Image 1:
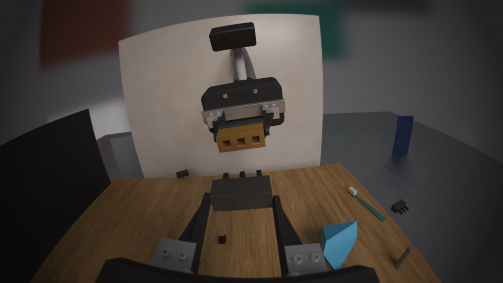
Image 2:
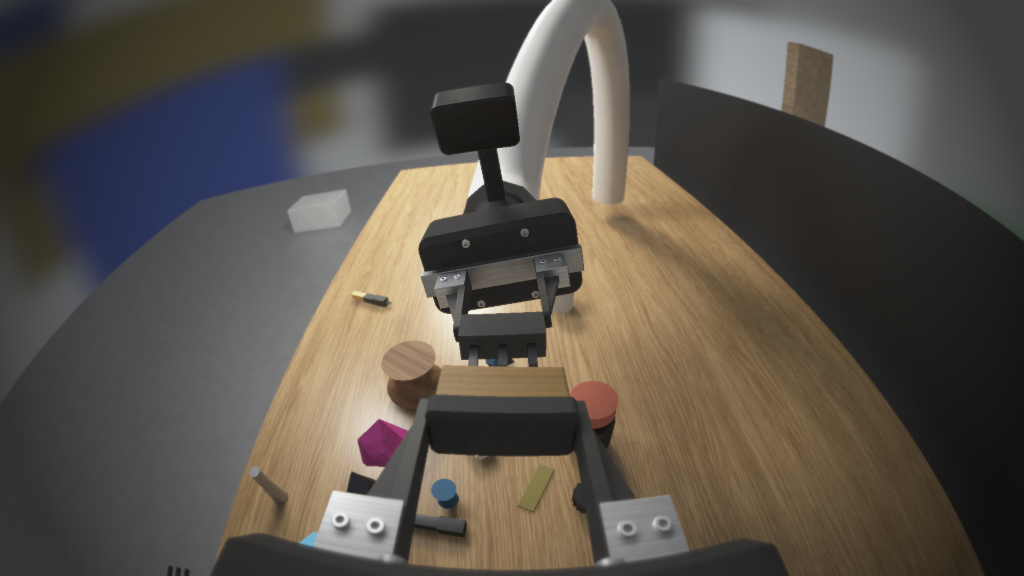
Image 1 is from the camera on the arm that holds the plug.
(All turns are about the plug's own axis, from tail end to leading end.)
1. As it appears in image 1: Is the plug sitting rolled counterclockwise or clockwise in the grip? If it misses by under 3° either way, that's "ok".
counterclockwise
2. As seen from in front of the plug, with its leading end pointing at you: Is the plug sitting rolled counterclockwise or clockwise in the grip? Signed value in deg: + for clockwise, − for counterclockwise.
9
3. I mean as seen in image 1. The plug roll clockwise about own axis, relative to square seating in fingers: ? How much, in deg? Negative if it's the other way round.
-9
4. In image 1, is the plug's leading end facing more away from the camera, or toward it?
away
